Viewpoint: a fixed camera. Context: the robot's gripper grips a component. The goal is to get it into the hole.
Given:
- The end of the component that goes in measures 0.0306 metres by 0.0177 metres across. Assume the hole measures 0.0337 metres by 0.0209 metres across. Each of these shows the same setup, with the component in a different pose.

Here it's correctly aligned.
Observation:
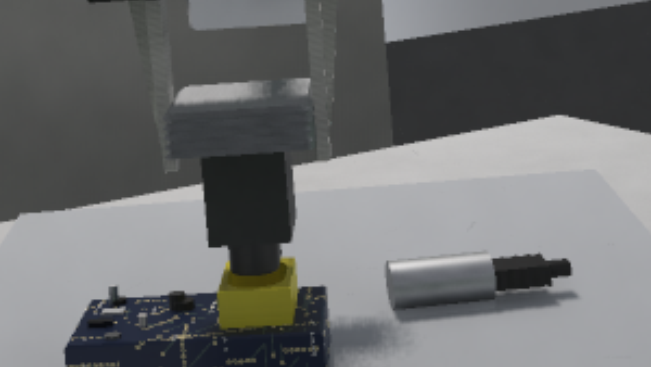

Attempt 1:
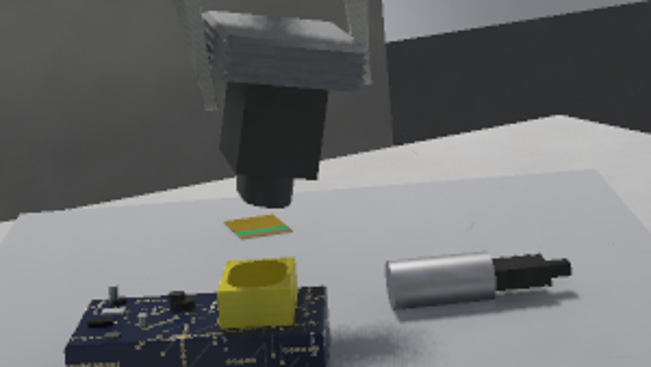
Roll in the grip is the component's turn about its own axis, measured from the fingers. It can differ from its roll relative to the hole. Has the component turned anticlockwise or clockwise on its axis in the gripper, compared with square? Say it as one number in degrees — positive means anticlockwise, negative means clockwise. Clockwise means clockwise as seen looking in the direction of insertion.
9.0
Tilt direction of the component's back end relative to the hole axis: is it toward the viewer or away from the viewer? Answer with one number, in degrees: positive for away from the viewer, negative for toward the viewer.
-1.1
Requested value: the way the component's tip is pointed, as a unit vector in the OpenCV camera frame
[-0.12, 0.99, 0.09]

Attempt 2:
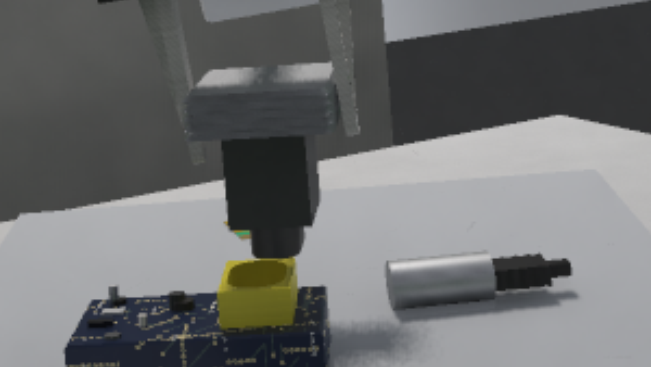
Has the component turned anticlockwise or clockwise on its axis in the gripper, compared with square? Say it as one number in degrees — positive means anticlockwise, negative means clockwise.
-2.9
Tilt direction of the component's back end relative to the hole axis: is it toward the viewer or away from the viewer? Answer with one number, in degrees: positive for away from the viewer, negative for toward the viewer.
0.0
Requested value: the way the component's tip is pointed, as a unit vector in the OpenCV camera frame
[0.08, 0.99, 0.08]

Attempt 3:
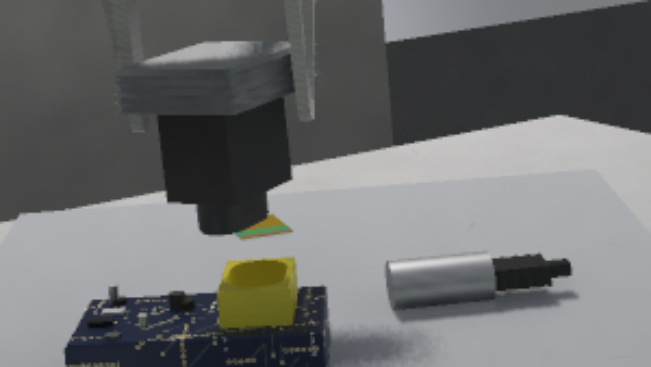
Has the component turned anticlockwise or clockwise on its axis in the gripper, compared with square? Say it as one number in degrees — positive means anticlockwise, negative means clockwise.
-22.6
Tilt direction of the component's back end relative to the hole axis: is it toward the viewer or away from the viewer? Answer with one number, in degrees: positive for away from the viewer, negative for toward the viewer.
0.0
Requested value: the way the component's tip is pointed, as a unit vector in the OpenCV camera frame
[0.11, 0.99, 0.08]

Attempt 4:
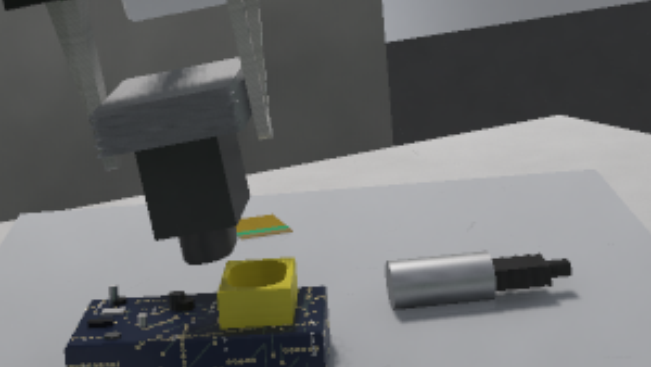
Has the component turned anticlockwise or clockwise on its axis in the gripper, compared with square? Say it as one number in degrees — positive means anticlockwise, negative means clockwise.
-3.3
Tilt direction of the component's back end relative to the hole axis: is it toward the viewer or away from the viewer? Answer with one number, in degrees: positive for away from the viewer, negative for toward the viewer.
-0.7
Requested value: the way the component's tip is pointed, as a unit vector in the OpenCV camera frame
[0.21, 0.97, 0.09]

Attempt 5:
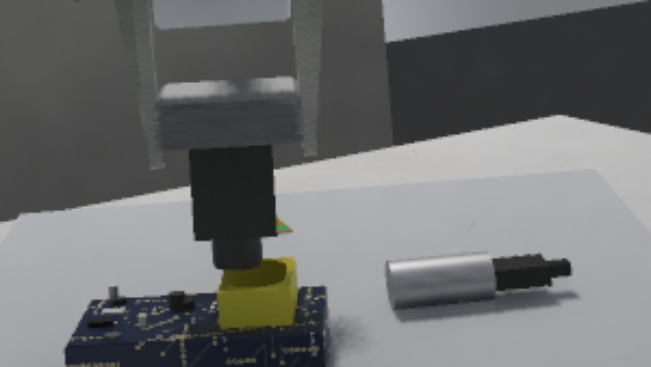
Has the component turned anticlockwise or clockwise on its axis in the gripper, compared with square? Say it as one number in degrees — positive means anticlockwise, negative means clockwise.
-1.0
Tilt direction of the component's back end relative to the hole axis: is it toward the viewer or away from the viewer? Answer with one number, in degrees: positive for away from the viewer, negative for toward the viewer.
1.6
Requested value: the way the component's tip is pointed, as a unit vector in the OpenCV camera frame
[0.06, 1.00, 0.05]

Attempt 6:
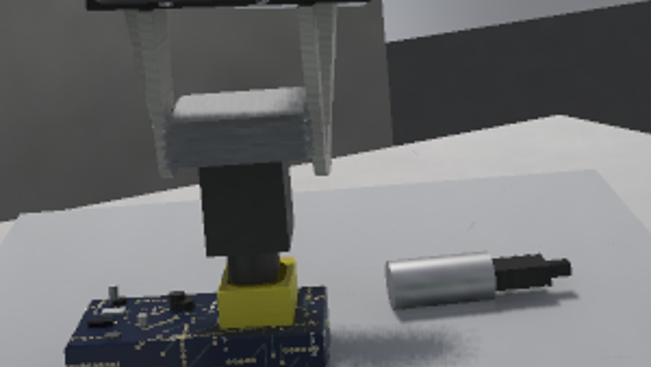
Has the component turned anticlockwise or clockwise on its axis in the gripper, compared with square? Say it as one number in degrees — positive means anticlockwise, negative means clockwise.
10.5
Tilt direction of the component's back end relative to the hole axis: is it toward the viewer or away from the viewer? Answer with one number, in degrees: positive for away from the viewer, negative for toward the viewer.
0.0
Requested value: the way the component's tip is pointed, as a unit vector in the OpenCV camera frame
[0.09, 0.99, 0.08]

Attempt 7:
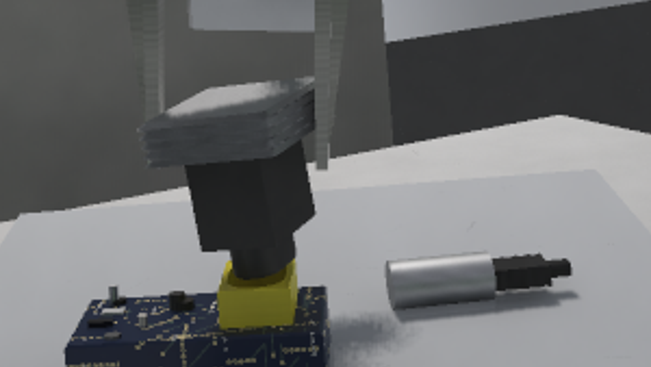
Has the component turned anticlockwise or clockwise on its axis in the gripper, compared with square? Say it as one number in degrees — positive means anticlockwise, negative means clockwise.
-20.3
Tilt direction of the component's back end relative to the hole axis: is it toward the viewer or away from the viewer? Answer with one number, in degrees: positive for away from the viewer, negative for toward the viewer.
0.1
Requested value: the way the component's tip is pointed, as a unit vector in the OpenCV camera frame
[0.19, 0.98, 0.08]
